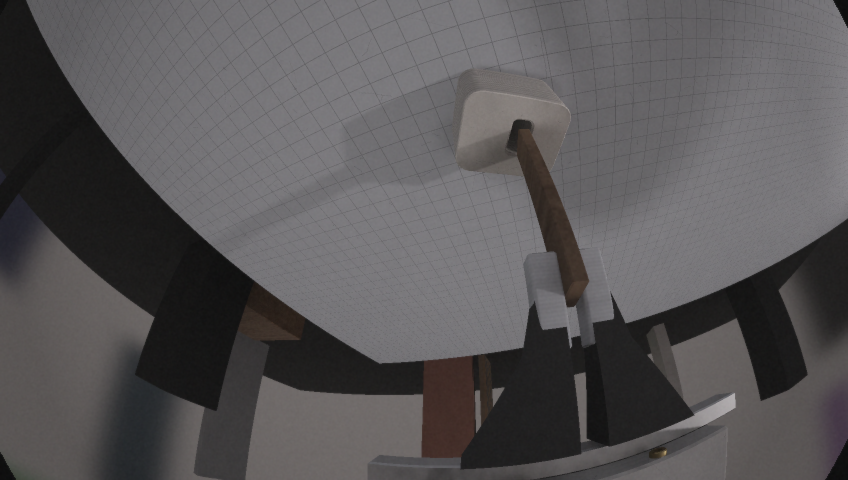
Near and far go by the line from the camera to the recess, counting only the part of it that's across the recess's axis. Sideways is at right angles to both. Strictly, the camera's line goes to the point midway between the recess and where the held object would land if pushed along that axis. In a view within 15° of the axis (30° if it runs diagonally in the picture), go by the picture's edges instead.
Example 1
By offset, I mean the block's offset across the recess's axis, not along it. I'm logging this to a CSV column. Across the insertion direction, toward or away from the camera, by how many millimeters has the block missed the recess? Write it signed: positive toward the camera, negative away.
-2
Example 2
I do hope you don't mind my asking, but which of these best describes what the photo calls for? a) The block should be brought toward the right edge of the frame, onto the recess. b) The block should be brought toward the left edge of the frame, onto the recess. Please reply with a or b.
b
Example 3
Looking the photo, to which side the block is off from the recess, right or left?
Right
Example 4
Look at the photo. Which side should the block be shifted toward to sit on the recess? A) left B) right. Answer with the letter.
A
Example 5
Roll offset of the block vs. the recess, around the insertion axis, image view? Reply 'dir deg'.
ccw 11.5
